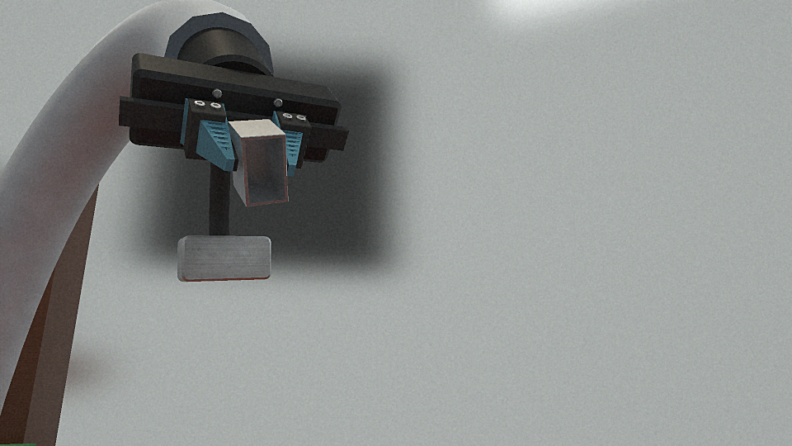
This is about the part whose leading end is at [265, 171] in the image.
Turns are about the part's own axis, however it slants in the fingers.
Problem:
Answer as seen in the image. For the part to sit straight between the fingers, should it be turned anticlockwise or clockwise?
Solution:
Clockwise
